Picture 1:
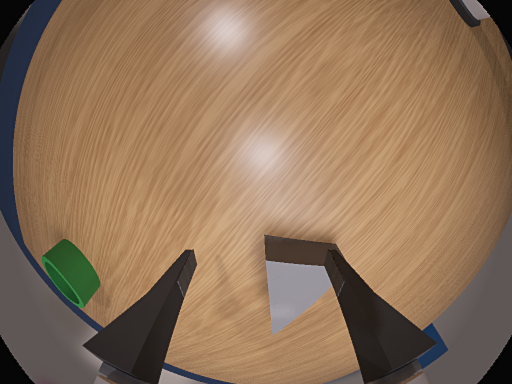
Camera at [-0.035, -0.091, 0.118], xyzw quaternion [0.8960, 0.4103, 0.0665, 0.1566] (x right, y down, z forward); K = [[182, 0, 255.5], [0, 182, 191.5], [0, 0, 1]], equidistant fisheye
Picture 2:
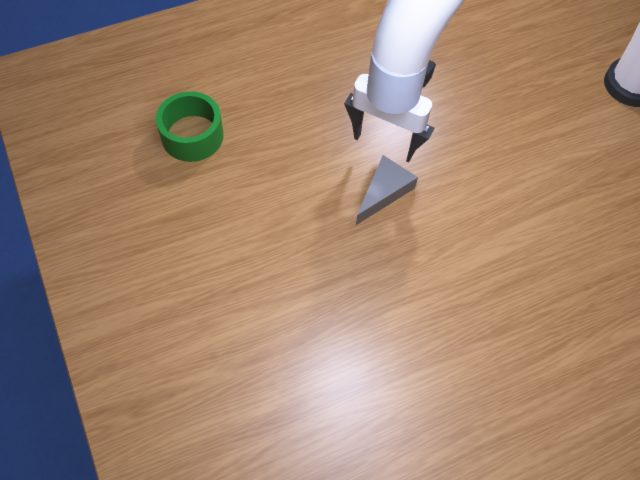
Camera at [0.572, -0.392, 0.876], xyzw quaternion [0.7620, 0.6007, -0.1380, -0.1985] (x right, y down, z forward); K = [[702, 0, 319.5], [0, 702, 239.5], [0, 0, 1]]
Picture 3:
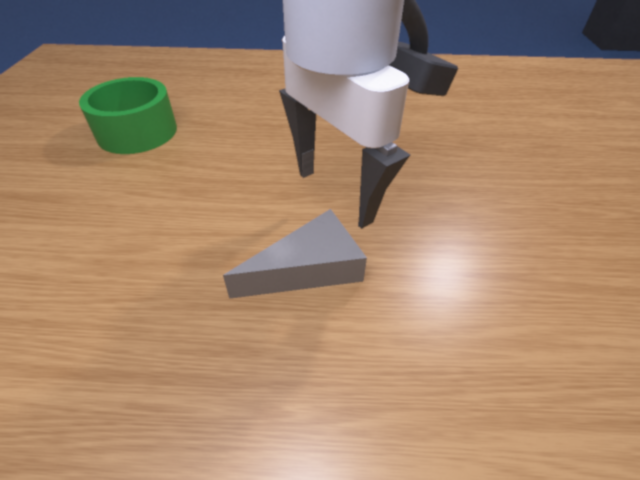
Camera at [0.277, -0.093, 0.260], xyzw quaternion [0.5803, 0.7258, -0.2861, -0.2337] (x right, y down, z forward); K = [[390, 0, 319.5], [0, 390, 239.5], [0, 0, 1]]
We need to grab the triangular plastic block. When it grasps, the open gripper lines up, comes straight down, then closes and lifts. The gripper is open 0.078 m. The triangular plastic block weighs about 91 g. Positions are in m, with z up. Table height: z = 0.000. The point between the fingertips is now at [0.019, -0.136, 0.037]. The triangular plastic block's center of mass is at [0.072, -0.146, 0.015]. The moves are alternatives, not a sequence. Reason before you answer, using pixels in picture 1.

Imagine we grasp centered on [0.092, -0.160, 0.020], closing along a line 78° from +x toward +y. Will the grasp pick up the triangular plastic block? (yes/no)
Open fingertips: [254, 315] and [333, 287]
Their height above the table: 0.020 m
Way in: clear.
The fingers overlap it by 0.011 m from their tips.
Width at the pads: 0.044 m
Once gripped, the pads press on it about 15° from head-on.
Weight: about 91 g
Center of mass: [292, 283], 0.025 m horizontally from the middle of where it's gripped
The pads can hold that.
Answer: yes

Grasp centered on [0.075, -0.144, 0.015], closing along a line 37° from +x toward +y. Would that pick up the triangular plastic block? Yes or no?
Open fingertips: [249, 278] and [334, 285]
Their height above the table: 0.015 m
Way in: clear.
The fingers overlap it by 0.016 m from their tips.
Width at the pads: 0.044 m
Once gripped, the pads press on it about 15° from head-on.
Weight: about 91 g
Center of mass: [292, 283], 0.001 m horizontally from the middle of where it's gripped
The pads can hold that.
Answer: Yes

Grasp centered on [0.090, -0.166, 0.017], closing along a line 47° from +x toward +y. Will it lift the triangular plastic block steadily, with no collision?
Open fingertips: [241, 303] and [324, 300]
Their height above the table: 0.017 m
Way in: clear.
The fingers overlap it by 0.014 m from their tips.
Width at the pads: 0.029 m
Once gripped, the pads press on it about 15° from head-on.
Weight: about 91 g
Center of mass: [292, 283], 0.027 m horizontally from the middle of where it's gripped
The pads can hold that.
Answer: Yes.
